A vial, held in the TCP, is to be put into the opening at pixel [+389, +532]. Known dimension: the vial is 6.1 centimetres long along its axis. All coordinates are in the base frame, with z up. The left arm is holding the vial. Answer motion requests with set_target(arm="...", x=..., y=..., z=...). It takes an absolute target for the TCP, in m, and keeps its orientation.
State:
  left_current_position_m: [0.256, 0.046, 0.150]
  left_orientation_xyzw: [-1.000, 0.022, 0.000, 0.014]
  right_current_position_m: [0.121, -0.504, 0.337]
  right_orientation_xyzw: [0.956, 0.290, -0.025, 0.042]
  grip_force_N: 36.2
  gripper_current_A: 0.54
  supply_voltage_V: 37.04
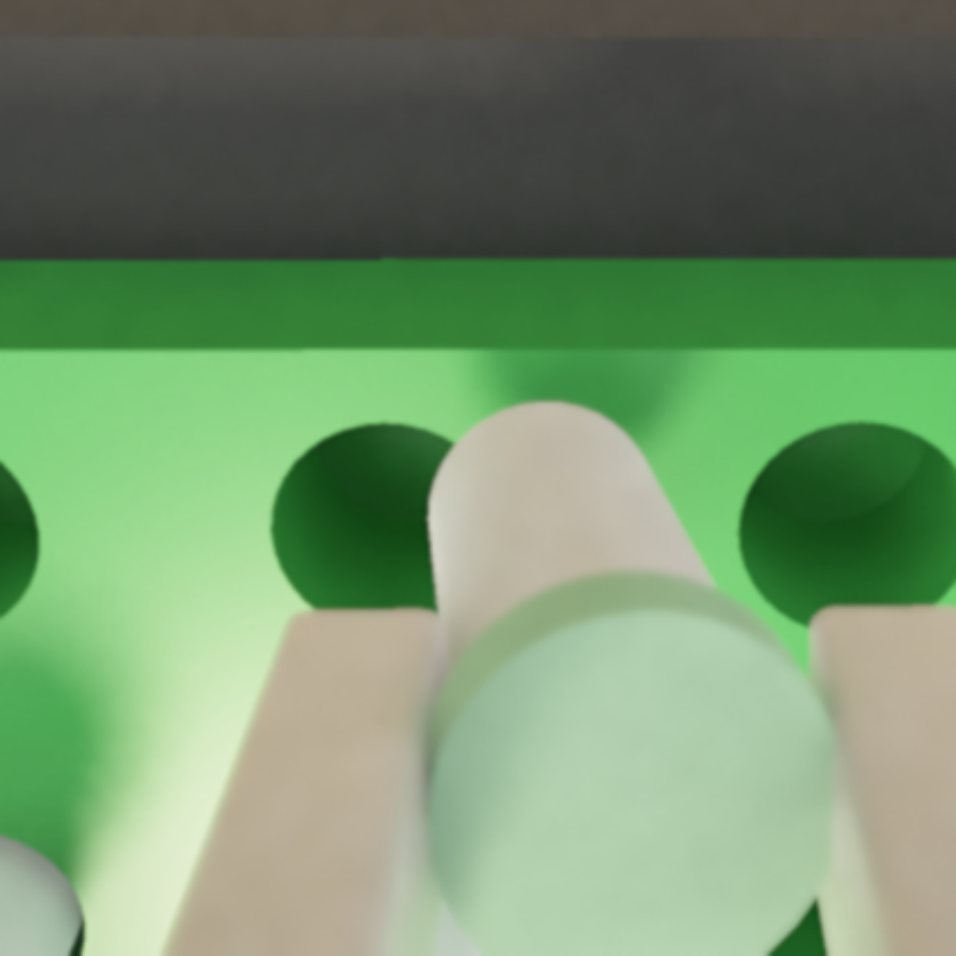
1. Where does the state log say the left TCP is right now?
[0.256, 0.046, 0.150]

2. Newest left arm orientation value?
[-1.000, 0.022, 0.000, 0.014]

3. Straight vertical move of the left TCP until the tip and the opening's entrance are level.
set_target(arm="left", x=0.256, y=0.046, z=0.139)
